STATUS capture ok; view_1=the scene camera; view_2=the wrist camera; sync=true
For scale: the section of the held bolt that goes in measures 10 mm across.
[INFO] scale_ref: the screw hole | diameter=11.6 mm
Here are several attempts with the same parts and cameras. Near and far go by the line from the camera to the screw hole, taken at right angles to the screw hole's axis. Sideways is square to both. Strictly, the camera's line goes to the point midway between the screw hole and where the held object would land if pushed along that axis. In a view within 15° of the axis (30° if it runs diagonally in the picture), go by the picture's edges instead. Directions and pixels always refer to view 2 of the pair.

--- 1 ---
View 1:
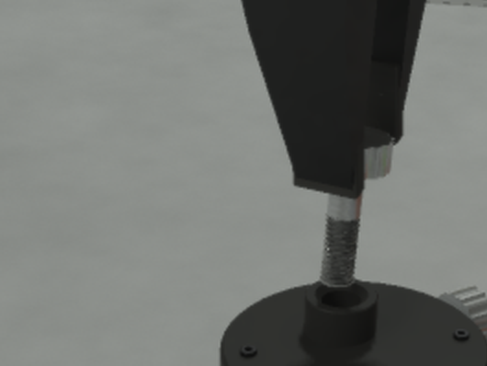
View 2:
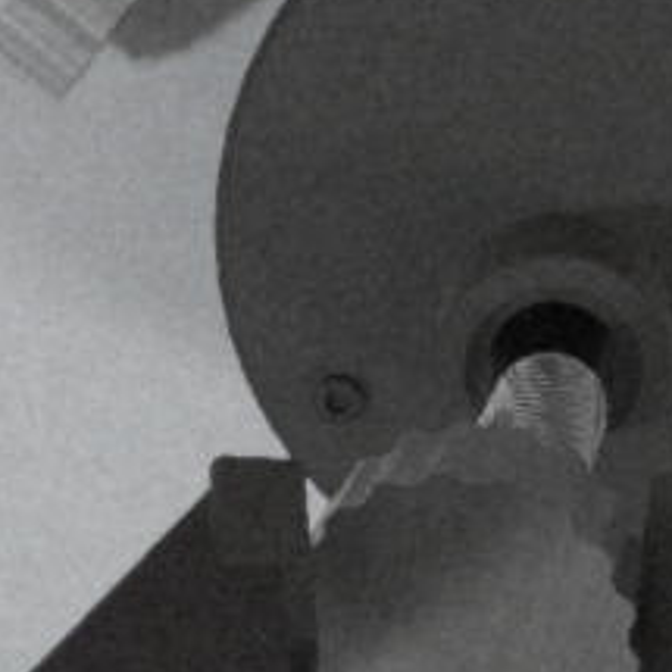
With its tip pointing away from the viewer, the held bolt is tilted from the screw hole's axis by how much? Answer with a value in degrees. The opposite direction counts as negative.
+1.0

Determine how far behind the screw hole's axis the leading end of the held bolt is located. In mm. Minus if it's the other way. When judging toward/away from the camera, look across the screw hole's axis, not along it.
+1.7

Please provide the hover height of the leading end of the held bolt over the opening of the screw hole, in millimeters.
3.8 mm

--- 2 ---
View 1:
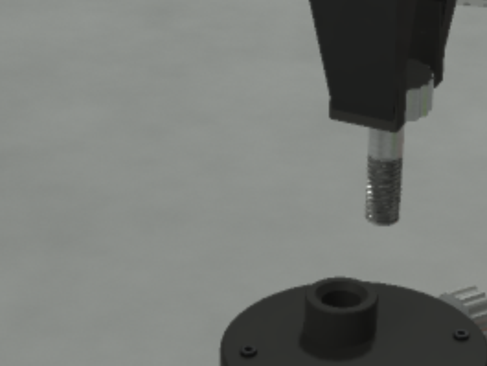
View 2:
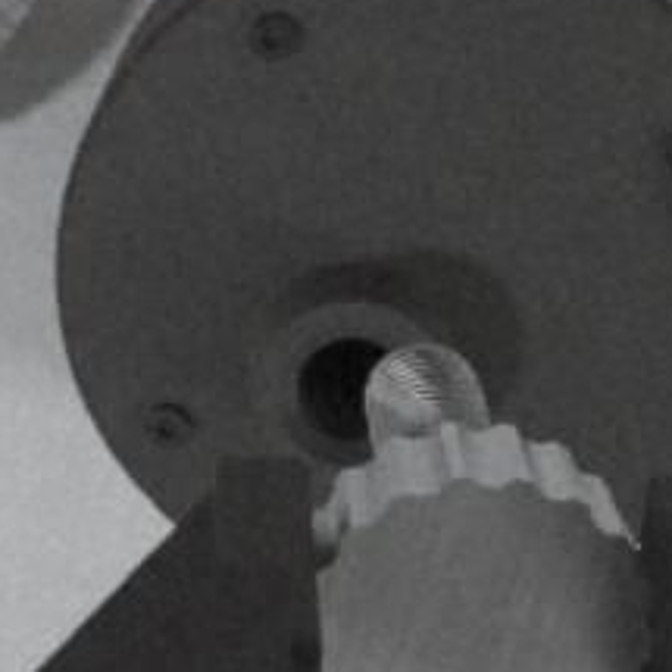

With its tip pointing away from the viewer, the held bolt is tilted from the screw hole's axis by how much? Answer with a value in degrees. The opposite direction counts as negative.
+0.3

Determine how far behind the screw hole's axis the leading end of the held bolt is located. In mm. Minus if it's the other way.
-12.4

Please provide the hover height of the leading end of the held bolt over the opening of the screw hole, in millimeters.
30.1 mm

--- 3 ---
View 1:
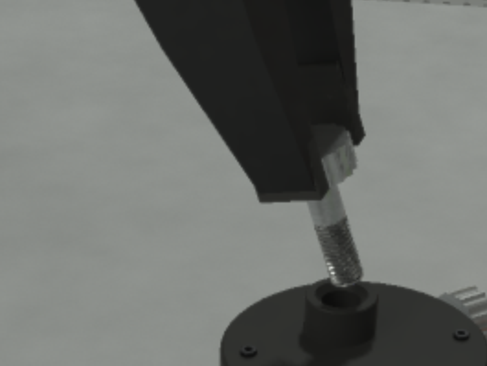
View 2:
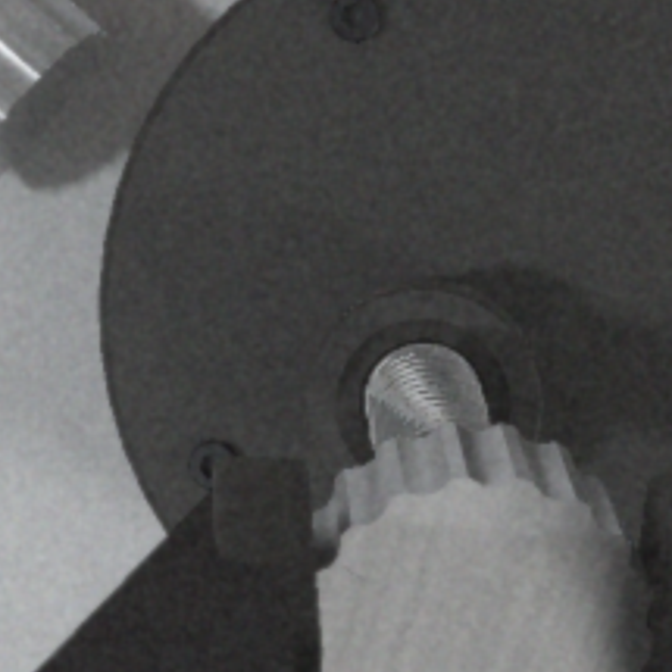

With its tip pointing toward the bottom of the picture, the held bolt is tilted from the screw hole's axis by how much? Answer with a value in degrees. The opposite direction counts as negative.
-15.7

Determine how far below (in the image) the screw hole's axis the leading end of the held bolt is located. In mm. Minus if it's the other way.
-1.6

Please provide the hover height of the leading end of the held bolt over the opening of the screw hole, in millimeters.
5.6 mm

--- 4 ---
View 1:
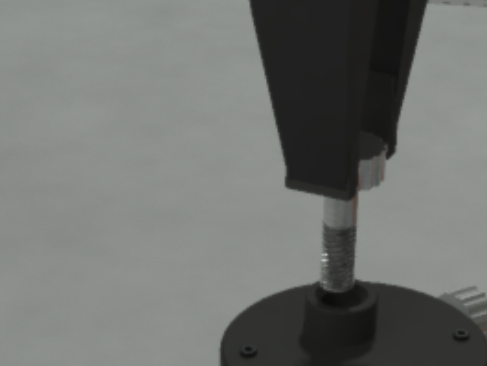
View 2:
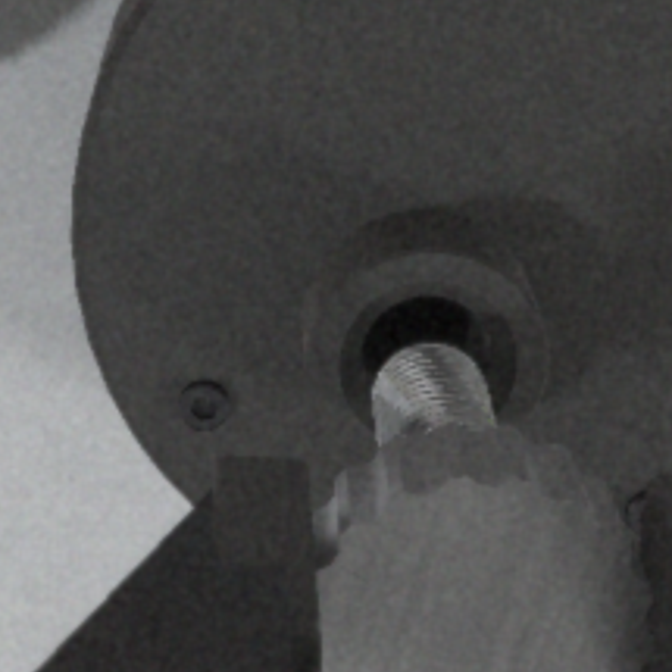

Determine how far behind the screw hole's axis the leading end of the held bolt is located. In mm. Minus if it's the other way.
+1.5

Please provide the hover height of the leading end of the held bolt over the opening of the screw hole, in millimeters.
2.7 mm

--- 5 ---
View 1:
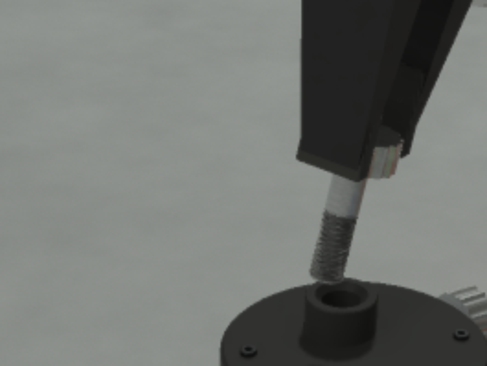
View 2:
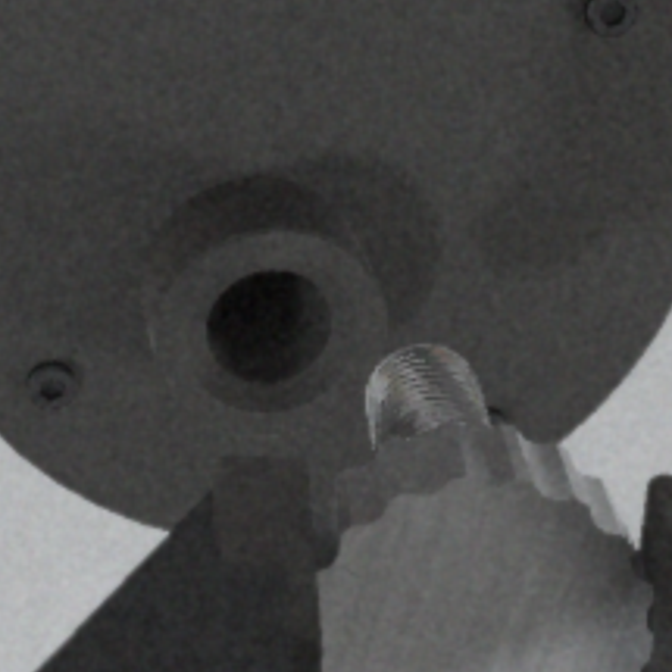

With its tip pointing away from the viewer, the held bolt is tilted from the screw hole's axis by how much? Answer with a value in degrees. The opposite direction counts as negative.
+10.4

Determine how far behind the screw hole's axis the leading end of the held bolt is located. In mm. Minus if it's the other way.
+4.9

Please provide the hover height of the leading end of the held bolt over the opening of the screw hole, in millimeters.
11.0 mm

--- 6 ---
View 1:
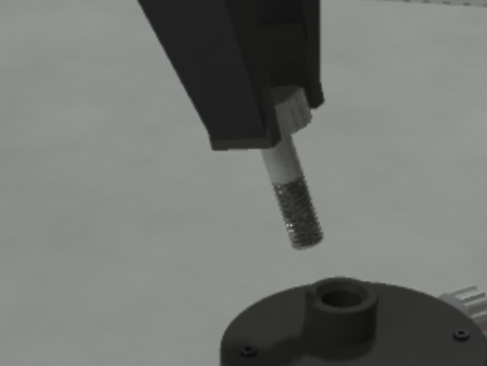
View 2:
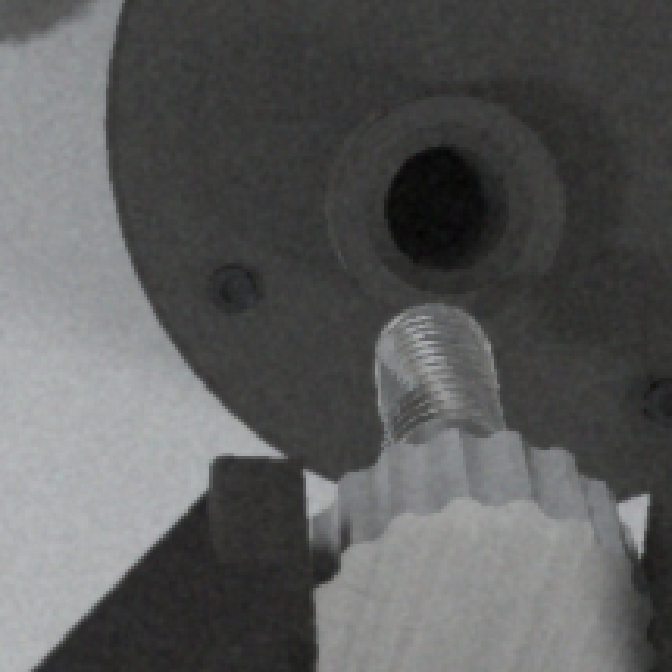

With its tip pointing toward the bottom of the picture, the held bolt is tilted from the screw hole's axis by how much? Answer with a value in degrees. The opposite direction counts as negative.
-20.6

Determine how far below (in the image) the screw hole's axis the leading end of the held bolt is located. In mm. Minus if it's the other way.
+11.7

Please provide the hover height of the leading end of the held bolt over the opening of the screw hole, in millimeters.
13.0 mm
